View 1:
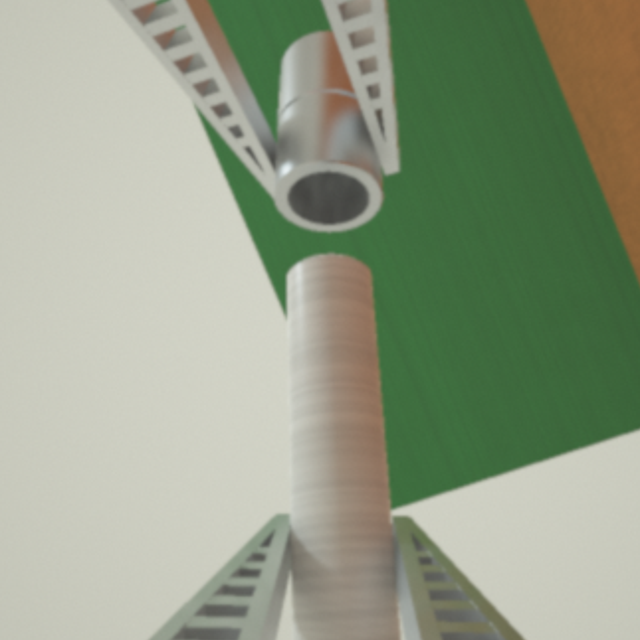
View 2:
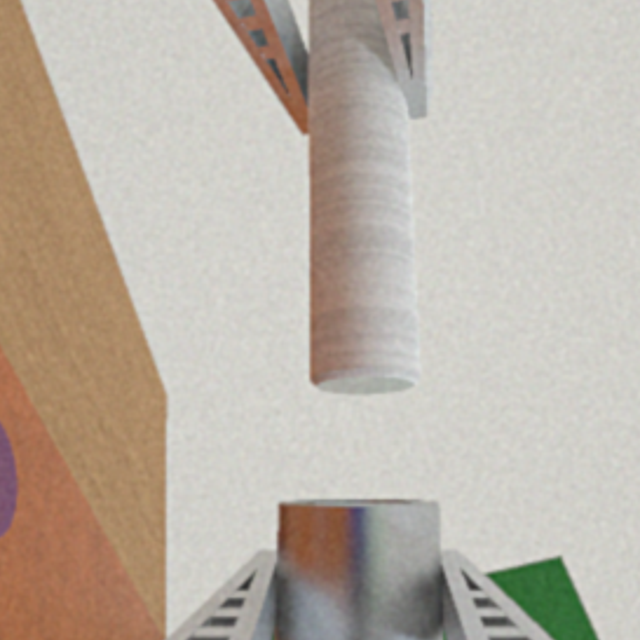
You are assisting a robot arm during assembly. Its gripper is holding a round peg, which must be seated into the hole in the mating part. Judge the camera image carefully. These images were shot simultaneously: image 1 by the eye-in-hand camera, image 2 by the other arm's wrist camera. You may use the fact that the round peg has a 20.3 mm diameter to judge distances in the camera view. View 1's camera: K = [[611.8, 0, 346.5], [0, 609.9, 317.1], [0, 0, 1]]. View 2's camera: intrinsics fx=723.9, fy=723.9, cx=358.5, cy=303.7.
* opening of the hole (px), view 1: [328, 199]
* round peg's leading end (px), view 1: [328, 273]
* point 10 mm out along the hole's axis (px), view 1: [328, 231]
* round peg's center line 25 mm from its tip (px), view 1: [333, 370]
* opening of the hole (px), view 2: [358, 501]
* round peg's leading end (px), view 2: [365, 386]
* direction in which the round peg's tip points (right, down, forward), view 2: [0.02, 0.96, -0.29]
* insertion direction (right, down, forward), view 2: [0.00, 0.97, -0.23]
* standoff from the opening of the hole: 20.0 mm
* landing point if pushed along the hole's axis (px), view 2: [365, 500]
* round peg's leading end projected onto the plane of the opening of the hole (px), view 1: [329, 208]
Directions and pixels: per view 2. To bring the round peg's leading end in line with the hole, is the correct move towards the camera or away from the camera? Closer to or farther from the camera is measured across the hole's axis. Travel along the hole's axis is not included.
towards
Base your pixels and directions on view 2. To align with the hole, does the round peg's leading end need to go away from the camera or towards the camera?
towards
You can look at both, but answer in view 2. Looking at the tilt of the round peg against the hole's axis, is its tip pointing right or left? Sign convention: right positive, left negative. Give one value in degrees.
1
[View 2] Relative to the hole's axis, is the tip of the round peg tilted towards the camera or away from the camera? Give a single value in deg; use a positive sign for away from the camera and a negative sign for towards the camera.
-3
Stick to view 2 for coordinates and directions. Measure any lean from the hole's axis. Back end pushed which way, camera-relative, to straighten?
Toward the camera.
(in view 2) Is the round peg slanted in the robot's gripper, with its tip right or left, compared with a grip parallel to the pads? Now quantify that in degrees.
4° right
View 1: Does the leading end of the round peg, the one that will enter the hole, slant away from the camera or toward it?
toward
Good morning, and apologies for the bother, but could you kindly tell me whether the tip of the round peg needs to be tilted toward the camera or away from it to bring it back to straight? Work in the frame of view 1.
Away
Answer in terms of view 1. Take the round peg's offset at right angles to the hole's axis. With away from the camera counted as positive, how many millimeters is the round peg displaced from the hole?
3.5 mm
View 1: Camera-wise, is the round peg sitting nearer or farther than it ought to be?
farther
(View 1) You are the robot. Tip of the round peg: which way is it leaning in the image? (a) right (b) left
b
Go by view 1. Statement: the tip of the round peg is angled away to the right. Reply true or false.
false
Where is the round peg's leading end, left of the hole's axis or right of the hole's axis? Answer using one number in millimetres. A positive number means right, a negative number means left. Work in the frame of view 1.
0.1
